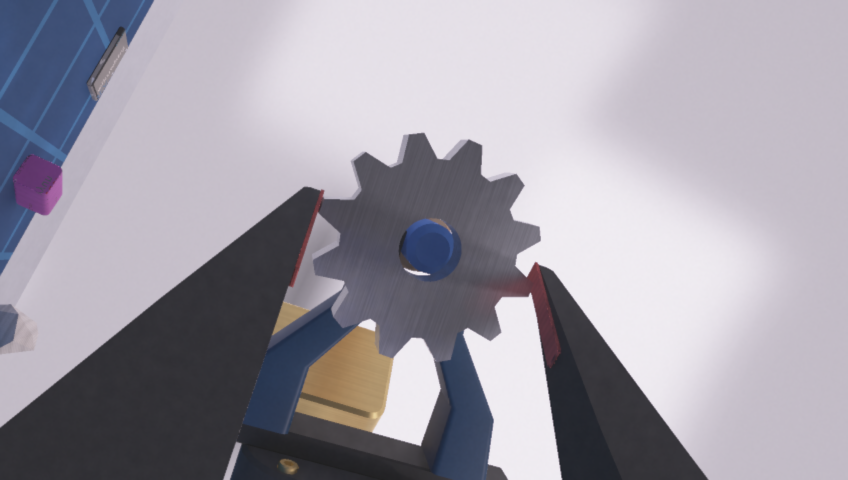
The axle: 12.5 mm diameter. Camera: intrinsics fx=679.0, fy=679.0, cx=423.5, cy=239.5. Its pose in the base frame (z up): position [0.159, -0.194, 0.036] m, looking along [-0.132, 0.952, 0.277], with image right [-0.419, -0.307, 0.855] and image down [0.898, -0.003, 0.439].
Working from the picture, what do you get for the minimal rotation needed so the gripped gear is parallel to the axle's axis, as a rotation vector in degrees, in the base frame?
[3, 1, 0]
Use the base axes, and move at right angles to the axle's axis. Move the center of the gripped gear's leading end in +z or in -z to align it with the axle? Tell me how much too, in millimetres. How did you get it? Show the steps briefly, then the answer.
Move right ≈ 2.5 mm, along [-0.45, -0.17, 0.88]
Move down in the image ≈ 1.4 mm, along [0.88, 0.09, 0.47]
z: 2.5 × 0.88 + 1.4 × 0.47 = 2.9 mm
Final answer: +z, 2.9 mm
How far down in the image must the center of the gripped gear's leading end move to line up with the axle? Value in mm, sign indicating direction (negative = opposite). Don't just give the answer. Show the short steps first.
Leading end at (423, 245), axle at (432, 249)
Gap along the axis ≈ 2.1 mm
Pushed straight on, it lands at (422, 244)
Its miss has a component of 5.8 px up in the image
Scale that way ≈ 4.11 px/mm
Offset = 5.8 / 4.11 = 1.4 mm
Final answer: 1.4
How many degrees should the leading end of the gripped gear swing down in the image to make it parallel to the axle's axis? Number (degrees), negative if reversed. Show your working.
Leading end at (423, 245)
10 mm back along its center line: (432, 251)
If it were straight, that would be at (430, 249)
The difference has a component of 1.5 px down in the image
At about 4.43 px/mm, that's 1.5 / 4.43 = 0.3 mm
Its rear end leans asin(0.3 / 10) = 2° that way, so its leading end points up in the image
Final answer: 2
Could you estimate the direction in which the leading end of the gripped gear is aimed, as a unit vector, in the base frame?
[-0.17, 0.98, 0.05]
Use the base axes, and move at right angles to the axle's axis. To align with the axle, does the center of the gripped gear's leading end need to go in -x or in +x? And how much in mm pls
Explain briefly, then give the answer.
Move right ≈ 2.5 mm, along [-0.45, -0.17, 0.88]
Move down in the image ≈ 1.4 mm, along [0.88, 0.09, 0.47]
x: 2.5 × -0.45 + 1.4 × 0.88 = 0.1 mm
Final answer: +x, 0.1 mm
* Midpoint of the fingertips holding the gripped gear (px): (429, 234)
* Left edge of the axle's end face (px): (415, 250)
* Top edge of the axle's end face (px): (432, 232)
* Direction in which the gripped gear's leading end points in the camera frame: [-0.19, -0.13, 0.97]
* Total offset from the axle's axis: 2.9 mm
